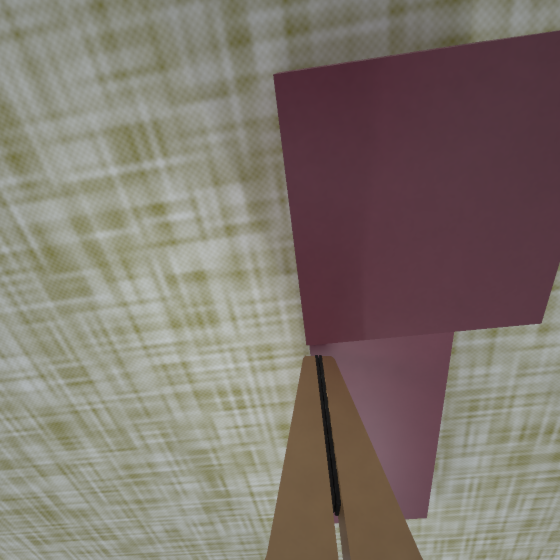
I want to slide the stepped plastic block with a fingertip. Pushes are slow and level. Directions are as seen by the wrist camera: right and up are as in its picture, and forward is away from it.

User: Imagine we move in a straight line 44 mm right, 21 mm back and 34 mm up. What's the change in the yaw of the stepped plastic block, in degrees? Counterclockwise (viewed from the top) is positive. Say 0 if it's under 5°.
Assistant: 0

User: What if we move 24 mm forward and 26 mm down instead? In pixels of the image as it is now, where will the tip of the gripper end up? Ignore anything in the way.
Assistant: (310, 424)
